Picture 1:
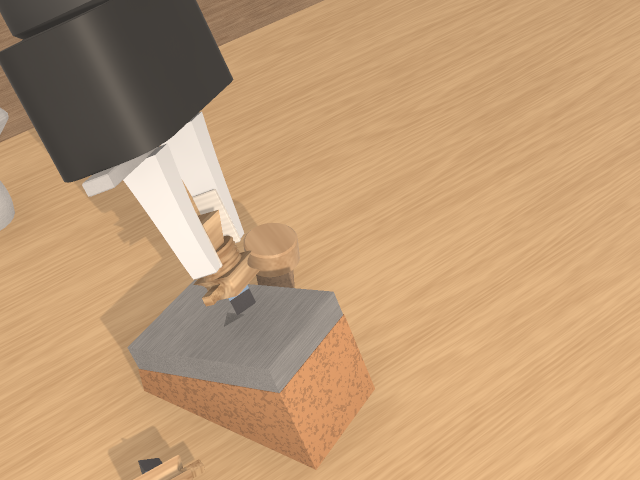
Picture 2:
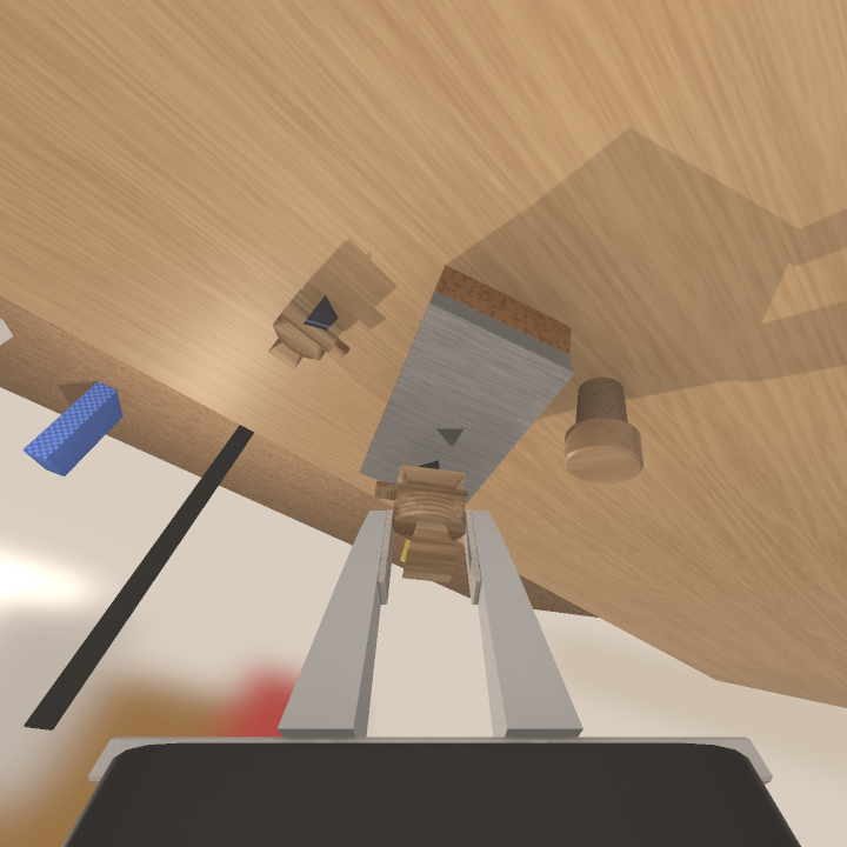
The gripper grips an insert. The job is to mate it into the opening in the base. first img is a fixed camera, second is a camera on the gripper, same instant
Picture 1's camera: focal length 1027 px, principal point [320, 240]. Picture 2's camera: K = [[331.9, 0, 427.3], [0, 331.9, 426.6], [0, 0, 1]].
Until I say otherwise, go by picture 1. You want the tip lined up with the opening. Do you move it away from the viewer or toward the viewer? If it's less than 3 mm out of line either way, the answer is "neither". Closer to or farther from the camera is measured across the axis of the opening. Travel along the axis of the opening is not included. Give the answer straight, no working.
away

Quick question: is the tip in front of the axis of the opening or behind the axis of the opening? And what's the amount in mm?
in front, 13 mm

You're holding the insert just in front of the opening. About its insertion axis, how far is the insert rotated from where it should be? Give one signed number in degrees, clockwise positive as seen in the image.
-13°

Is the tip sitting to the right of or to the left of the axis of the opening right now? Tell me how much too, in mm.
right, 7 mm

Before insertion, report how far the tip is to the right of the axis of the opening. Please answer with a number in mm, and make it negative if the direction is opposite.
7

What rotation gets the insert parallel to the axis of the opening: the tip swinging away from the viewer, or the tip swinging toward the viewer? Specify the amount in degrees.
away, 11 degrees

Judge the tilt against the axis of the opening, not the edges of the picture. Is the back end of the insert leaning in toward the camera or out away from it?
away

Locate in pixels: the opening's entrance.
[232, 317]

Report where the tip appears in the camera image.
[243, 308]

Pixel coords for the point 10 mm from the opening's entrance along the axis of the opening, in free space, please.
[224, 301]

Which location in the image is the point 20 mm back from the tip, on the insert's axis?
[224, 271]

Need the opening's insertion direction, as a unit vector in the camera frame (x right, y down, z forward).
[0.33, 0.81, 0.48]

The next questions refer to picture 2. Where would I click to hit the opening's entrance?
[450, 435]

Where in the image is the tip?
[428, 469]

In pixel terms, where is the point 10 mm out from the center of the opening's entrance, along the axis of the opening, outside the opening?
[448, 451]

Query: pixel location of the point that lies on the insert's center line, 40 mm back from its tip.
[429, 548]

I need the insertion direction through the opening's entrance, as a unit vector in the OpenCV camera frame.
[0.15, -0.61, 0.77]

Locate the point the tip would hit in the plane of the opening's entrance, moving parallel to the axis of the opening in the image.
[432, 454]

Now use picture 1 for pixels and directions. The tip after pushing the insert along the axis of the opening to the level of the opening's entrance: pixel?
[250, 324]

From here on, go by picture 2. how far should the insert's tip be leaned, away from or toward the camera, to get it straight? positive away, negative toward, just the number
-7°

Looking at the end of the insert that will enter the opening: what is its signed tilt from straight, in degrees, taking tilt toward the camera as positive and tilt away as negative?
-7°
